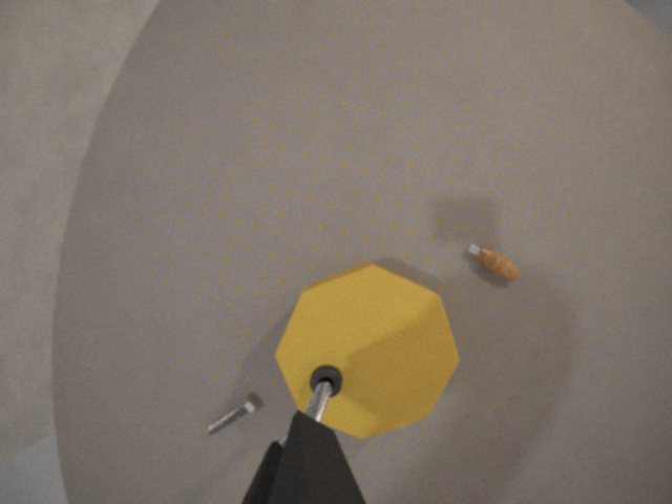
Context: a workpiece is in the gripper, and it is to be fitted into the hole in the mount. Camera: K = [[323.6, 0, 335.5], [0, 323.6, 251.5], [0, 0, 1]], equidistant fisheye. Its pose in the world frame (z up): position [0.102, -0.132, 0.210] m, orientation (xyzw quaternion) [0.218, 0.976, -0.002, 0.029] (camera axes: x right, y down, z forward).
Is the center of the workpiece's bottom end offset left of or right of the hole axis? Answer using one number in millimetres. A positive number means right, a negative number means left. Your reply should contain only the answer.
-0.1
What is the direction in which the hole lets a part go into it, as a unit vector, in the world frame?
[0.00, 0.00, -1.00]
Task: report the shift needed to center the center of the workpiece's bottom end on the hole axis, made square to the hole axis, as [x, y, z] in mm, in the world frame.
[-0.3, -0.2, 0.0]
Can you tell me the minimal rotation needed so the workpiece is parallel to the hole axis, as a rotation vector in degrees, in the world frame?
[-2, -5, 0]
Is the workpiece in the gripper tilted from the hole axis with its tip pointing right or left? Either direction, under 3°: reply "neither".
Right
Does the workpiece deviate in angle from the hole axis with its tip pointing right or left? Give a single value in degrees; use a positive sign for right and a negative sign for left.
5
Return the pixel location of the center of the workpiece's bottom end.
(324, 388)
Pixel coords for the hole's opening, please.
(325, 384)
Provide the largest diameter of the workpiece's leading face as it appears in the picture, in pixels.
15 px
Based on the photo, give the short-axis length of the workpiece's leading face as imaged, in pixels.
13 px
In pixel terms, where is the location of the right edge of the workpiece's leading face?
(331, 390)
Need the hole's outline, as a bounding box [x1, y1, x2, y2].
[317, 376, 334, 391]
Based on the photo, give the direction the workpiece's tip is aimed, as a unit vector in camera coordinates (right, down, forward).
[0.15, -0.02, 0.99]
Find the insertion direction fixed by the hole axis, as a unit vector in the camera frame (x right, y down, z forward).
[0.06, -0.01, 1.00]
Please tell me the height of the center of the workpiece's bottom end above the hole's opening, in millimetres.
5.1 mm
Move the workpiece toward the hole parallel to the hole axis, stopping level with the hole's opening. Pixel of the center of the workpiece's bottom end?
(325, 384)
